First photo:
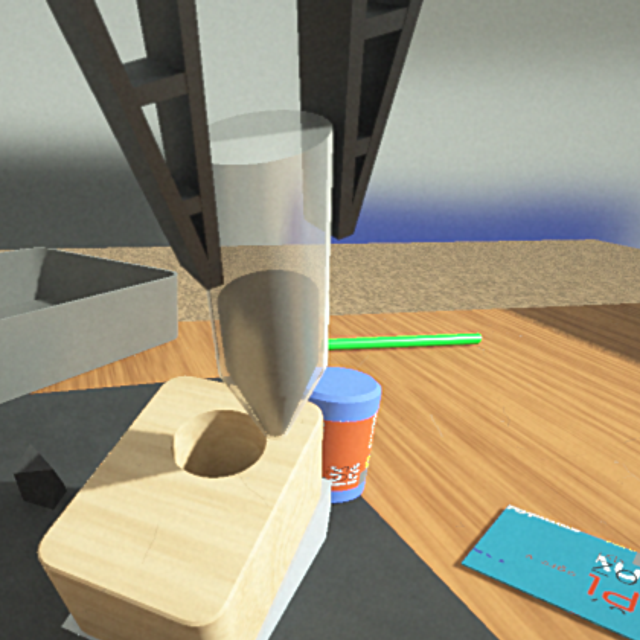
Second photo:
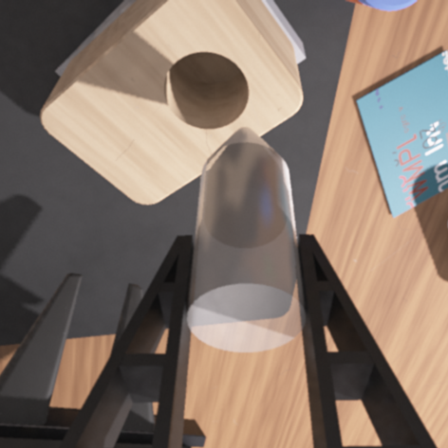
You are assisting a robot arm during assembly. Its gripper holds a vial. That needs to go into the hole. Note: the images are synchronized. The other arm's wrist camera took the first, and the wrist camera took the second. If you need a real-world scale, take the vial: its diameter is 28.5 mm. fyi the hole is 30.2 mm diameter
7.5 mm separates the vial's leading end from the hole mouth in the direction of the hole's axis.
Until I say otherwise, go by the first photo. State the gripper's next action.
Move the vial 17.5 mm left and 6.1 mm to the far side. Then slide it straight in.
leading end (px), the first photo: (275, 431)
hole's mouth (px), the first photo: (218, 442)
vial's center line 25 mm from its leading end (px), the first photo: (271, 363)
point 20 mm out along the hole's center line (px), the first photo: (210, 393)
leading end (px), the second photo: (244, 135)
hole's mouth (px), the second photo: (206, 92)
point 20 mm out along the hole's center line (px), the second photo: (203, 123)
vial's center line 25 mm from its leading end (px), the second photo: (245, 177)
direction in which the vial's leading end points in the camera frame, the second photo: [-0.01, -0.70, 0.72]
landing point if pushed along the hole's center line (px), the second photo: (244, 123)
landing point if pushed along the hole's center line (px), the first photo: (276, 449)
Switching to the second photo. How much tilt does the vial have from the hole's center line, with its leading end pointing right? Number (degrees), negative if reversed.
0
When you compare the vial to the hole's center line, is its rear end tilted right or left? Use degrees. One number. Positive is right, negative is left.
0
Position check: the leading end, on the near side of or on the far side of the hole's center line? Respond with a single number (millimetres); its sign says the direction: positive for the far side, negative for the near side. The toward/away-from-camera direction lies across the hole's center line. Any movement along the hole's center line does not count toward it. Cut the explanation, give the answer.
+11.8
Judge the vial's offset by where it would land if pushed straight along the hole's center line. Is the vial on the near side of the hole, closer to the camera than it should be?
No
